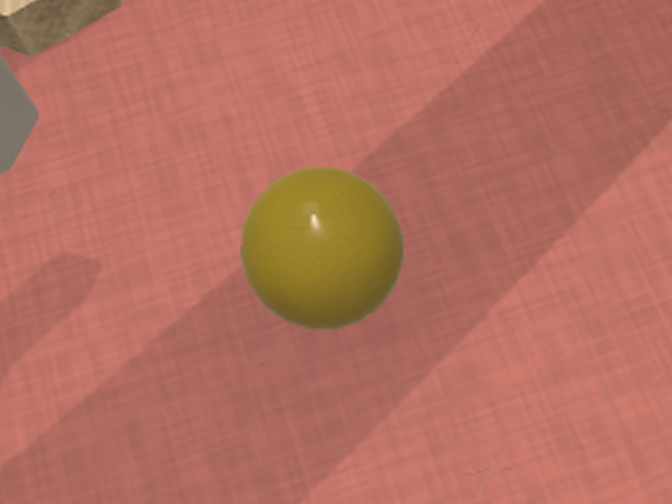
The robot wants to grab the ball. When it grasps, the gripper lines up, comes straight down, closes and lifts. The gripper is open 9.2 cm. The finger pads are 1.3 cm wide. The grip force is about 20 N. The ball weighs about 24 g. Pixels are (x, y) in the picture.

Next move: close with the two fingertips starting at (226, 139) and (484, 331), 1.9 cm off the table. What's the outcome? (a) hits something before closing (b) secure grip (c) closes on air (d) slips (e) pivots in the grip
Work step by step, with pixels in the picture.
Way in: clear.
The fingers overlap it by 2.3 cm from their tips.
Width at the pads: 3.9 cm
Once gripped, the pads press on it about 25° from head-on.
Weight: about 24 g
Center of mass: (322, 249), 0.9 cm horizontally from the middle of where it's gripped
The pads can hold that.
Answer: b
